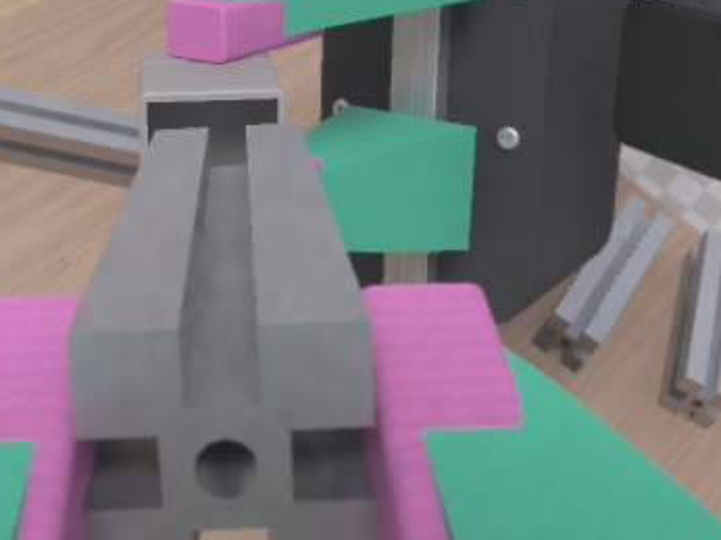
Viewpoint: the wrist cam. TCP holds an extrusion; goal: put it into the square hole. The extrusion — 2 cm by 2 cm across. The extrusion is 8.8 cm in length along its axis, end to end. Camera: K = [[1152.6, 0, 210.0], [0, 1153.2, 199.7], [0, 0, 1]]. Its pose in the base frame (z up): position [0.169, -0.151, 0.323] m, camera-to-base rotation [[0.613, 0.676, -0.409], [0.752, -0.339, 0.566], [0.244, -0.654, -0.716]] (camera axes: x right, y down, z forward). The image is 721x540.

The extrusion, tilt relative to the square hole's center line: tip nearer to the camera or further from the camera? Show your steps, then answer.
Tip at [230, 196]
50 mm back along its center line: [229, 301]
If it were straight, that would be at [262, 360]
The difference has a component of 61.6 px nearer to the camera
At about 9.04 px/mm, that's 61.6 / 9.04 = 6.8 mm
Its tail end leans asin(6.8 / 50) = 8° that way, so its tip points further from the camera
Final answer: Further
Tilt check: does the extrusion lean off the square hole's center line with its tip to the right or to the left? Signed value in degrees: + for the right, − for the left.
+3
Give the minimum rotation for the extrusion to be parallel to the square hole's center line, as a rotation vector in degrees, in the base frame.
[2, 6, 5]
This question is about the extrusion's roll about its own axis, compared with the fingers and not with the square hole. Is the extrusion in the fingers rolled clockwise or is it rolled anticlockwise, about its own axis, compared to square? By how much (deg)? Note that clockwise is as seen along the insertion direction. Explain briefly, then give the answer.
Across its tip, its midline runs from [160, 200] to [301, 192]
Square in the fingers, that would run from [160, 198] to [301, 194]
So it's rolled about 2° anticlockwise
Final answer: Anticlockwise, 2°
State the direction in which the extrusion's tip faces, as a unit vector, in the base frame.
[-0.53, 0.64, -0.56]
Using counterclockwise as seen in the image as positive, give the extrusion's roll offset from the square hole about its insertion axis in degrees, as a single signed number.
2
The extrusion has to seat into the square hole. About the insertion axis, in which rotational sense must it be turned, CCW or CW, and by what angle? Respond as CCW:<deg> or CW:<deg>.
CW:2
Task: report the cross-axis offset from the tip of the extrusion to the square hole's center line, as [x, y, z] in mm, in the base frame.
[0.0, -1.3, -1.7]
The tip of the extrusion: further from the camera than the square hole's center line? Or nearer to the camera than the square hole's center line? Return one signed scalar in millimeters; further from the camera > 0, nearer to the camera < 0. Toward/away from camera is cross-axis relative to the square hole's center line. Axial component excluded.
-1.3
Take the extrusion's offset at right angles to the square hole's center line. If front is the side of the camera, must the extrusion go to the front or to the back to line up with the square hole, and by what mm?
To the back, 1.3 mm.
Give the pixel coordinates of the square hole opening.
[213, 163]
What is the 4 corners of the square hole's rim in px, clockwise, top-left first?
[146, 102], [278, 98], [278, 221], [151, 226]
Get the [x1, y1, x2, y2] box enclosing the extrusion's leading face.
[155, 122, 304, 268]
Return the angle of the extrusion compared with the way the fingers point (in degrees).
18°
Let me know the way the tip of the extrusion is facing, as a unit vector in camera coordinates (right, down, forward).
[0.02, -0.21, 0.98]
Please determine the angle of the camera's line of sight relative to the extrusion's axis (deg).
12°
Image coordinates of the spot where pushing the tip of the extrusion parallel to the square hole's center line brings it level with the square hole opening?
[222, 153]
